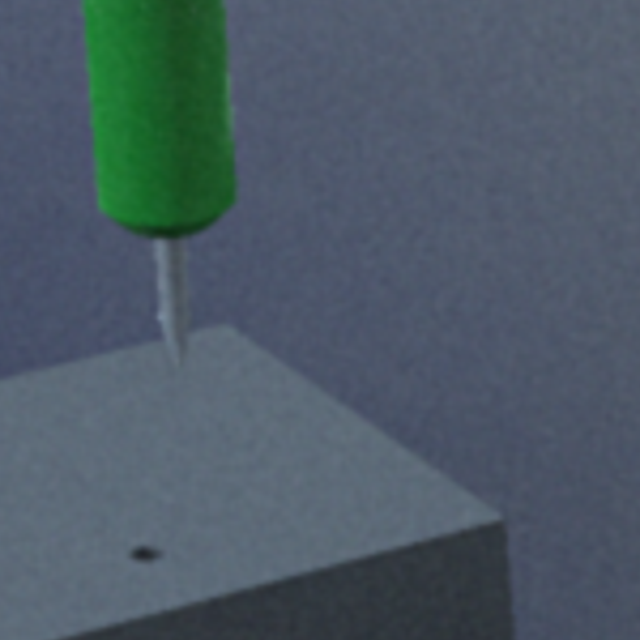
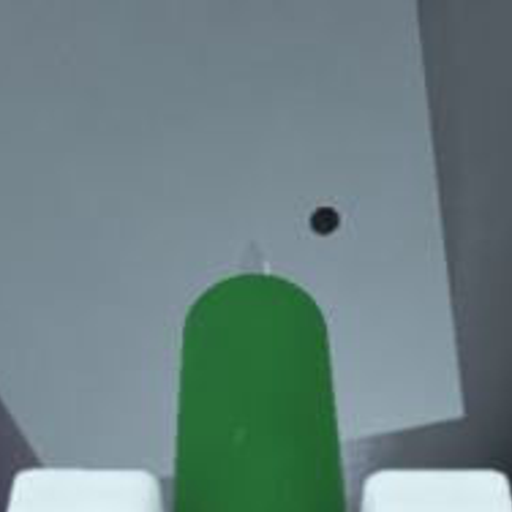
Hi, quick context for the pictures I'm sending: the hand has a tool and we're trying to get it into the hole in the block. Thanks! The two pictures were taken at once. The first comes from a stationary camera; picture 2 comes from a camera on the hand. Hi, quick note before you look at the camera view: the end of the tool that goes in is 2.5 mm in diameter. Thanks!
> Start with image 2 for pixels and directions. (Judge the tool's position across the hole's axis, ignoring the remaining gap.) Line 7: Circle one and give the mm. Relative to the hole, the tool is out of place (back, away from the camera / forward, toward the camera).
Forward, toward the camera, 5.4 mm
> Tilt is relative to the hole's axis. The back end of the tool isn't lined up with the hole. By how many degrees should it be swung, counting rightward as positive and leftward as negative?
-2°
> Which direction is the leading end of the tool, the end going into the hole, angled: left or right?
left
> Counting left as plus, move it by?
-6.7 mm
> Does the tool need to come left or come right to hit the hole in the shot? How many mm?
Right, 6.7 mm
